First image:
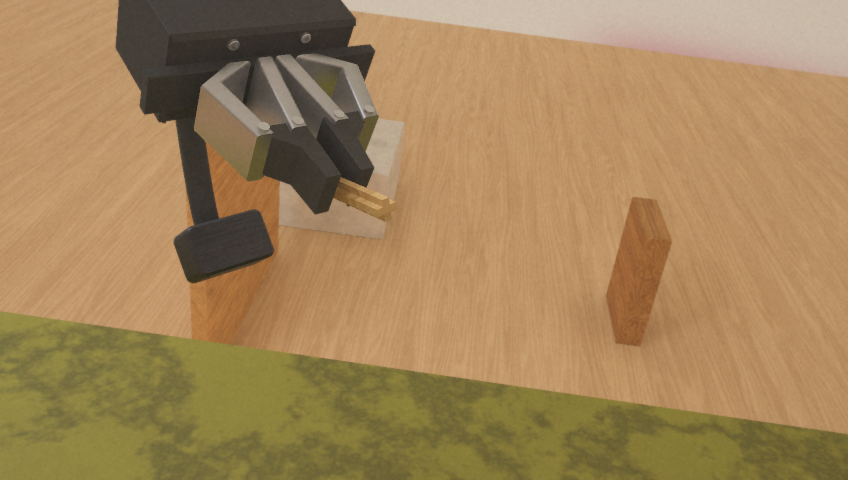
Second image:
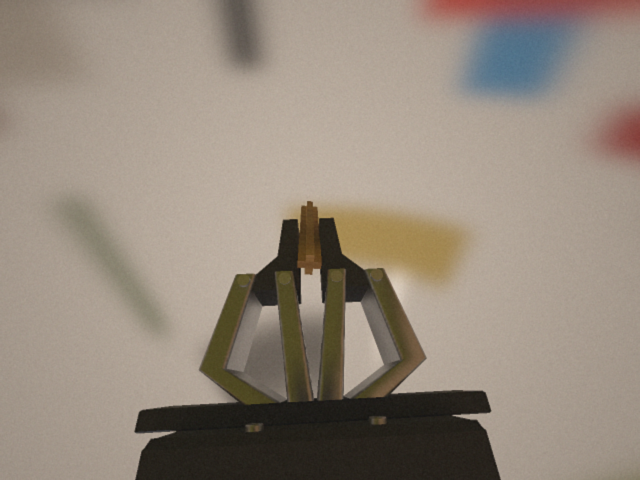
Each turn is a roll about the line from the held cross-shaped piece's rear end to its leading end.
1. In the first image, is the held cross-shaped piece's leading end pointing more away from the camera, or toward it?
toward
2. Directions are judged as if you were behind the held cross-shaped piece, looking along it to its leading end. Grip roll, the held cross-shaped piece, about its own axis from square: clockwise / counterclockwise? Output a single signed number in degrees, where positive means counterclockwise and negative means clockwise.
-7
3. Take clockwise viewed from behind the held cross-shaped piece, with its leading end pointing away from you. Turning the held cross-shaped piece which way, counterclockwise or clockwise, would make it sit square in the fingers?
counterclockwise
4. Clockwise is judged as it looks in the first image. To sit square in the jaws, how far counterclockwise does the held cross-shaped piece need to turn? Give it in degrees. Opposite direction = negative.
-7
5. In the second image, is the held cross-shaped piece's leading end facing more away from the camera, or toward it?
away
